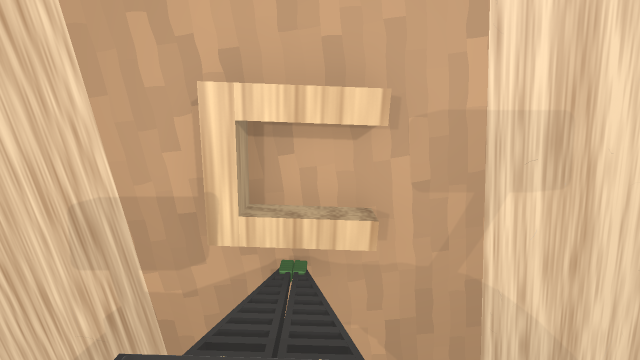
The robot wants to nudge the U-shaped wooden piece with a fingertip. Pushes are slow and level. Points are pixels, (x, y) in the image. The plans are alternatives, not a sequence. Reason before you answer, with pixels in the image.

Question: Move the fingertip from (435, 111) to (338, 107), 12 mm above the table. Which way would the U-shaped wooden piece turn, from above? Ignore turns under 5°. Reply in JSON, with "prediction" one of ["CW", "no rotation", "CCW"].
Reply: Center of mass: (280, 168)
Looking along the push, its line passes 36 mm right of the center of mass.
Pushing on the right turns it counterclockwise.
Answer: {"prediction": "CCW"}

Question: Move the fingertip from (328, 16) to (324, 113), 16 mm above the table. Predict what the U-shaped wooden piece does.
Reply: Center of mass: (280, 168)
Looking along the push, its line passes 25 mm left of the center of mass.
Pushing on the left turns it clockwise.
Answer: It slides, and turns clockwise by about 5° (seen from above).

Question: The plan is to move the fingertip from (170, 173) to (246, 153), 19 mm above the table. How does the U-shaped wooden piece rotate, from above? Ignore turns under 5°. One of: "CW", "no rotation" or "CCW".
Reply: Center of mass: (280, 168)
Looking along the push, its line passes 14 mm left of the center of mass.
Pushing on the left turns it clockwise.
Answer: CW

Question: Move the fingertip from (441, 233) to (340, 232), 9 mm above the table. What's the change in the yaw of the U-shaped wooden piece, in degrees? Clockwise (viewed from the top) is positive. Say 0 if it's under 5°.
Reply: Center of mass: (280, 168)
Looking along the push, its line passes 42 mm left of the center of mass.
Pushing on the left turns it clockwise.
Answer: 14

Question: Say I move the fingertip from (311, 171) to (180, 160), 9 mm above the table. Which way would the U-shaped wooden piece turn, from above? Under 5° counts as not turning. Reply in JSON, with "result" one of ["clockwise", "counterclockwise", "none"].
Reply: Center of mass: (280, 168)
Looking along the push, its line passes 1 mm left of the center of mass.
That leaves almost no lever to turn it.
Answer: {"result": "none"}
